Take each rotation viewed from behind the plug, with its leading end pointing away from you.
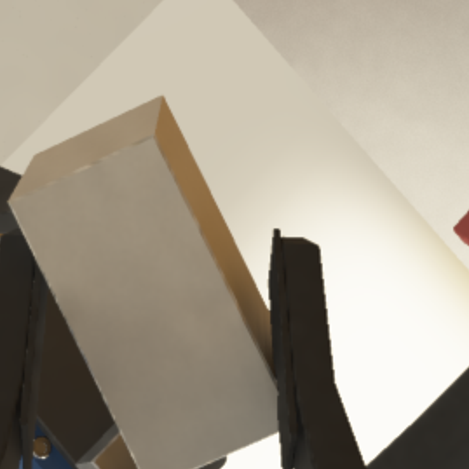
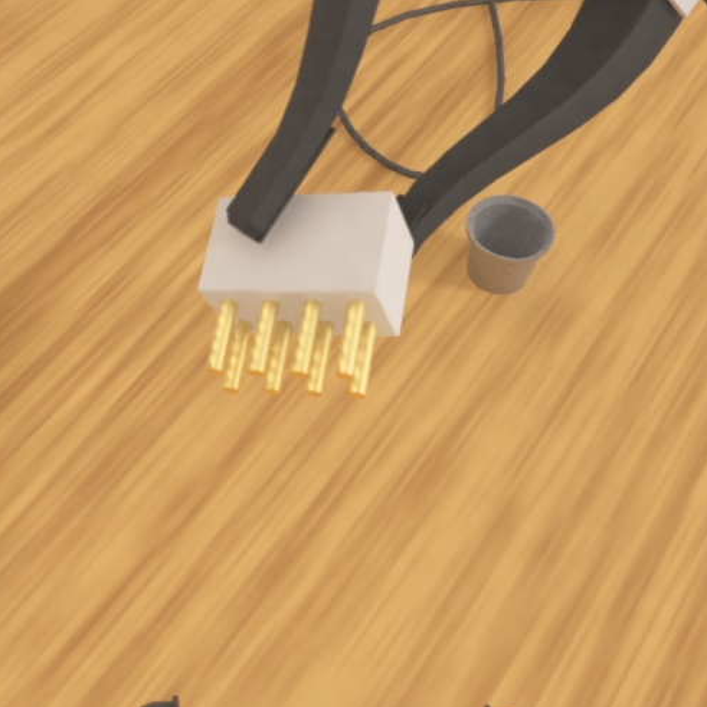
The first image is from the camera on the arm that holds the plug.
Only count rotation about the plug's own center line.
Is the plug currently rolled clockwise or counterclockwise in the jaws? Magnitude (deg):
counterclockwise, 27°
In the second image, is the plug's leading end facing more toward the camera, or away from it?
toward
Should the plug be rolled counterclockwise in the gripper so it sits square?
no
